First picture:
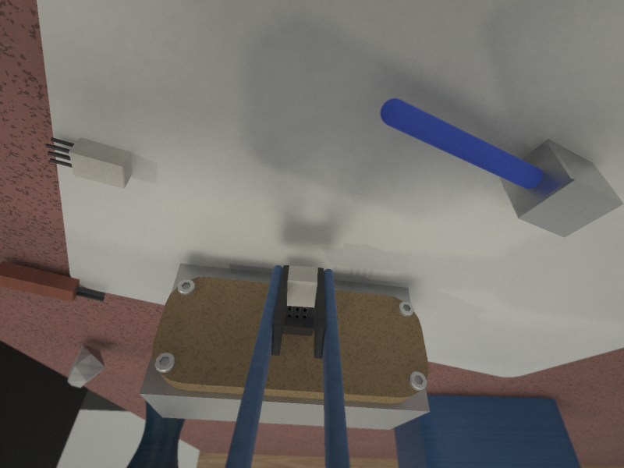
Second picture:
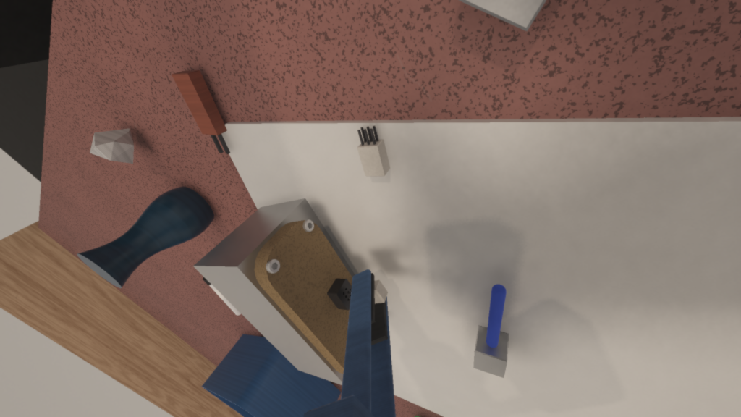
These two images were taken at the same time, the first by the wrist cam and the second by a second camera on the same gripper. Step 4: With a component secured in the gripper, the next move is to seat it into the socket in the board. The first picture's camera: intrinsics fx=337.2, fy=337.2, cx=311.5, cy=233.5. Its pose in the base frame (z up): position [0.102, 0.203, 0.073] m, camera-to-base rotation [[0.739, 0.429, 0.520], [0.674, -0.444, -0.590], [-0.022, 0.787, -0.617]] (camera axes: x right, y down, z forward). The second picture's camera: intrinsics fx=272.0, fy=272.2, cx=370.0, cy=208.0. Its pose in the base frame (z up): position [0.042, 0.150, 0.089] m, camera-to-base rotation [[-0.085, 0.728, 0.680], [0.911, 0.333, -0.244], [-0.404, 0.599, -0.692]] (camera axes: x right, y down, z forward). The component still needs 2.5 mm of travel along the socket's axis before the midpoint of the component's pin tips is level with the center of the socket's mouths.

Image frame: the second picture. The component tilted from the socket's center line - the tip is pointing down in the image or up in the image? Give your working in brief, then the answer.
Tip at [351, 295]
10 mm back along its center line: [367, 293]
If it were straight, that would be at [367, 296]
The difference has a component of 3.7 px up in the image
At about 2.16 px/mm, that's 3.7 / 2.16 = 1.7 mm
Its rear end leans asin(1.7 / 10) = 10° that way, so its tip points down in the image
So: Down

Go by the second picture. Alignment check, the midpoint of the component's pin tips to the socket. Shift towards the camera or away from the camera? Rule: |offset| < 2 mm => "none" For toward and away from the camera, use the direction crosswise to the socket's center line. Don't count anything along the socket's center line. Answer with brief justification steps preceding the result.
The second picture: tip at [351, 295], socket at [347, 294]
The first picture: tip at [300, 309], socket at [297, 312]
Let g be the gap along the axis, d the offset away from the second picture's camera, and s the offset downward in the second picture
s ≈ 0.3 mm
In the second picture it looks 2.3 mm out along the axis: 0.77 g + 0.64 d = 2.3
In the first picture it looks 0.6 mm across the axis (right is positive): 0.65 d + 0.76 s = 0.6
Solving: g = 2.5 mm, d = 0.6 mm
So: none
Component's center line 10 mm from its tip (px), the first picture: [301, 291]
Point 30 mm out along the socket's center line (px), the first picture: [312, 265]
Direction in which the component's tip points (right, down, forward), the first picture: [-0.07, 0.72, 0.69]
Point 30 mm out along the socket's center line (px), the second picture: [398, 298]
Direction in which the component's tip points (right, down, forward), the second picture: [-0.81, 0.28, 0.51]
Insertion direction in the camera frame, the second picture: [-0.81, 0.11, 0.57]
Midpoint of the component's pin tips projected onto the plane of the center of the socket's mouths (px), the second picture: [348, 295]
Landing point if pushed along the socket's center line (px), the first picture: [299, 312]

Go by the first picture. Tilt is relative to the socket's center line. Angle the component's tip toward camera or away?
away
